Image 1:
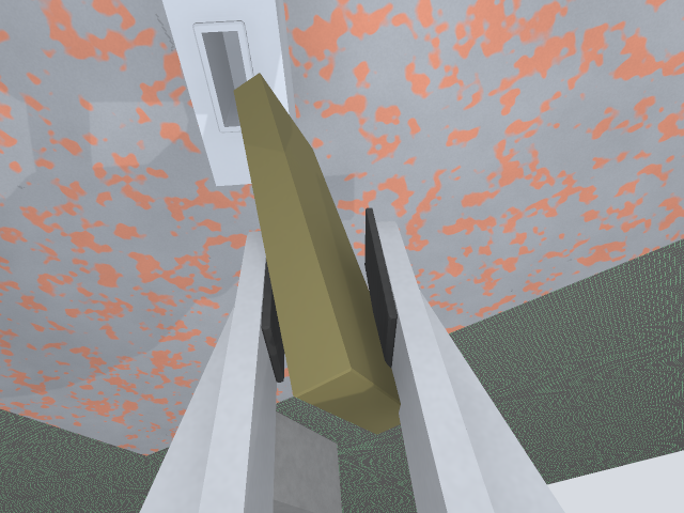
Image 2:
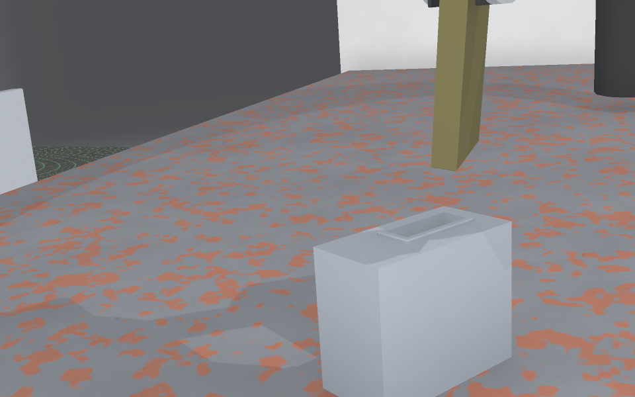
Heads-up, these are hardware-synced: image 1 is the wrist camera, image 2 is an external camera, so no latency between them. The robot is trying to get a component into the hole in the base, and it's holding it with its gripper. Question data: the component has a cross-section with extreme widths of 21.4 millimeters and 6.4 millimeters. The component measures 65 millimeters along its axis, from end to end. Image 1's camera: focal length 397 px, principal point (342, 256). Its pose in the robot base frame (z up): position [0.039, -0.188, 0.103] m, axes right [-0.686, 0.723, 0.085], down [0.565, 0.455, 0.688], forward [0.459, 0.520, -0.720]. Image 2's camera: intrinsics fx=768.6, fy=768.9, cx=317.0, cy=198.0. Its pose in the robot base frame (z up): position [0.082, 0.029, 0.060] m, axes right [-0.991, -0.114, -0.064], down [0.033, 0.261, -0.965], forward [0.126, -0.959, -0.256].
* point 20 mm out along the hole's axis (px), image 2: (424, 153)
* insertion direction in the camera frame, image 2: [0.06, 0.96, 0.26]
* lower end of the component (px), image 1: (276, 121)
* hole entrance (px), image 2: (426, 224)
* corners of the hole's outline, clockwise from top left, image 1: (201, 32), (237, 30), (255, 125), (224, 127)
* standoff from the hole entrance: 21 mm
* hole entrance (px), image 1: (230, 82)
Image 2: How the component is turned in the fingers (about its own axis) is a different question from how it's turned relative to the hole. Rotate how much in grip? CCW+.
-25.7°
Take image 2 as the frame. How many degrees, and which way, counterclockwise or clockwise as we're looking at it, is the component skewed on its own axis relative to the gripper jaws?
25.7 degrees counterclockwise
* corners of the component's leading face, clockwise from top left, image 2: (455, 138), (478, 141), (456, 171), (430, 167)
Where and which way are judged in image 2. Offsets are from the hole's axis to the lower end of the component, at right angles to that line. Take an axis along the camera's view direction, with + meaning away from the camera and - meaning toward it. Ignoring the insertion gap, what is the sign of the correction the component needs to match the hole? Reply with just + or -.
+
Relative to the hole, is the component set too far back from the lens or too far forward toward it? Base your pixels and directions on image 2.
Too far forward toward the lens, 9 mm.
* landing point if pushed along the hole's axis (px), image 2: (457, 234)
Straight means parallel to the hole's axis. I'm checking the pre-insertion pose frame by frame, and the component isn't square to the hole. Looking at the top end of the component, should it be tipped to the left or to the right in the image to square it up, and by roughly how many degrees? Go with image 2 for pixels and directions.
To the left, about 4.2°
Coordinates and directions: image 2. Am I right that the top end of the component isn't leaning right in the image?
No
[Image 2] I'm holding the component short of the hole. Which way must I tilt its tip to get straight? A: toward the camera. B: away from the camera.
A
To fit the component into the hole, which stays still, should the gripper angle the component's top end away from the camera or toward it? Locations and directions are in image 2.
Angle the top end 10.6 degrees away from the camera.
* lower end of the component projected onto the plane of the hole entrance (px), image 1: (279, 84)
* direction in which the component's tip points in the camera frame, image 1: [-0.26, -0.72, 0.64]
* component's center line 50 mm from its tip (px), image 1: (333, 303)
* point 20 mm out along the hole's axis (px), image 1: (219, 116)
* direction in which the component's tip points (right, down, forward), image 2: [0.02, 0.90, 0.44]
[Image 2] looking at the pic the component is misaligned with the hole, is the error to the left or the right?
to the right
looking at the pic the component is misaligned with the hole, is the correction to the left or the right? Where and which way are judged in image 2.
to the left
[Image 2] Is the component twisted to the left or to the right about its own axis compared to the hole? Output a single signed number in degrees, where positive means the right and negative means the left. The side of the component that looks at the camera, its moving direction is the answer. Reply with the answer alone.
26.1
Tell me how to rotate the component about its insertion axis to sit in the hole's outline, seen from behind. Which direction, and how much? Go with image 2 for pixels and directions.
Clockwise, 26.1 degrees
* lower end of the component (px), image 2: (455, 154)
